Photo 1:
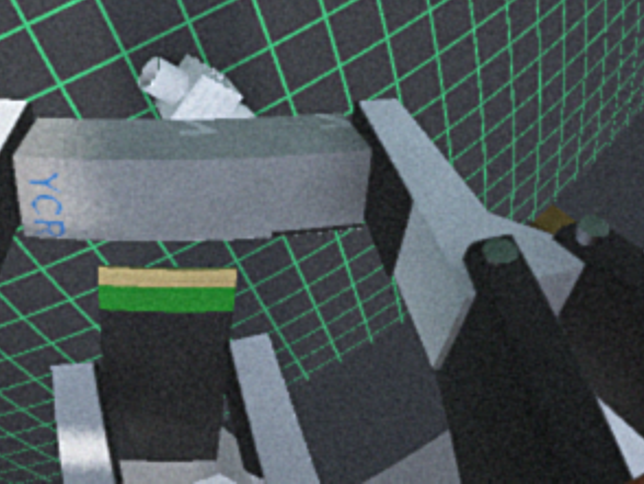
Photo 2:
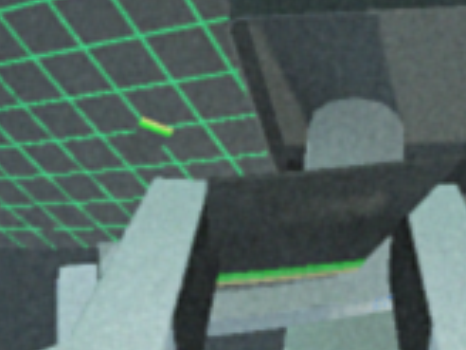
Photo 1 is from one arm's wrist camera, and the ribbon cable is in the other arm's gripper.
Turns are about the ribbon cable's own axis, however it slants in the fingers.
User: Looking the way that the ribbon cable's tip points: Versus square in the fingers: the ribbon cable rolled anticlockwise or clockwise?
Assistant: anticlockwise
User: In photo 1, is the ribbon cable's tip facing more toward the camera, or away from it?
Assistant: toward
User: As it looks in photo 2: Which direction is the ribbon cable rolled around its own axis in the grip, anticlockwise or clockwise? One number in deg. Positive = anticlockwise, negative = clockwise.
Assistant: 8.7
